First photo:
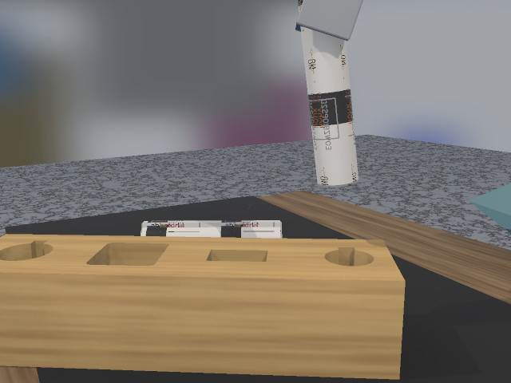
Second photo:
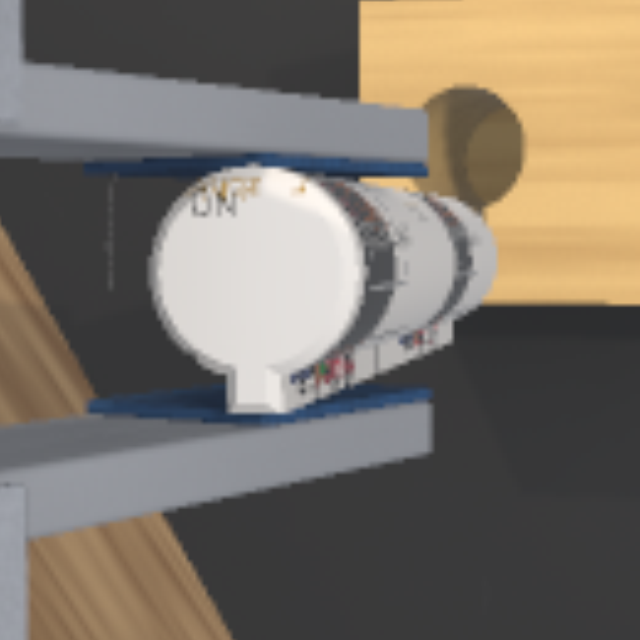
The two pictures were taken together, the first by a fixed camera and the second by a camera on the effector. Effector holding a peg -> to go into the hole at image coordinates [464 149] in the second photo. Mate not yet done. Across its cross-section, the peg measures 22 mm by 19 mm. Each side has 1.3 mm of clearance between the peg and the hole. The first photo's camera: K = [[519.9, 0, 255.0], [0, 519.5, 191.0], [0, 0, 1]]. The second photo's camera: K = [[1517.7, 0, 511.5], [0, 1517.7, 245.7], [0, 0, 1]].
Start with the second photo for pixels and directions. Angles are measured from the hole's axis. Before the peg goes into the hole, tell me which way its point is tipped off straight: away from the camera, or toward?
Away

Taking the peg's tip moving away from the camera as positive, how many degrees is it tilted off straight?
7°

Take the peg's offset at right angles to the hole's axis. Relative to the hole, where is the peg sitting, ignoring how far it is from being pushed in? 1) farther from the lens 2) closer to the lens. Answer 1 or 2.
2

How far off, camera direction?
6 mm too close to the camera.

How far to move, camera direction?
6 mm away from the camera.

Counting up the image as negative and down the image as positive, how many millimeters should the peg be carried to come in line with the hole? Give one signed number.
-18 mm

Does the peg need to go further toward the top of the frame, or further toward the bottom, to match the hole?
Further toward the top

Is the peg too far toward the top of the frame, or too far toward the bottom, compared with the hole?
Too far toward the bottom
